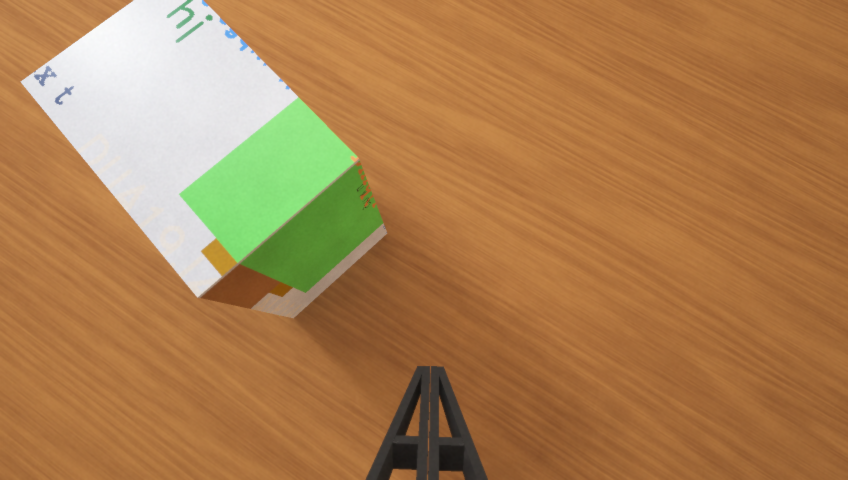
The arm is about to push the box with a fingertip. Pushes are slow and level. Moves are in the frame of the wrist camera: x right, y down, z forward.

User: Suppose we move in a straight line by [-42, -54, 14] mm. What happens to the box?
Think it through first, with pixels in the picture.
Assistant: The push goes from [430, 374] to [292, 185].
In the picture, it goes mostly up.
The center of mass is at [244, 174]. Projected to the push's height, it's at [218, 150].
The push's line passes right of the center of mass.
Pushing up, right of the center of mass, turns it counterclockwise.
Answer: It slides, and turns counterclockwise by about 5° (seen from above).

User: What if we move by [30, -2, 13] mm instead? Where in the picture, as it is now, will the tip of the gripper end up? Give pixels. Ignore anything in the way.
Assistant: [529, 354]

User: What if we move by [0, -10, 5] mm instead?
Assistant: [430, 334]
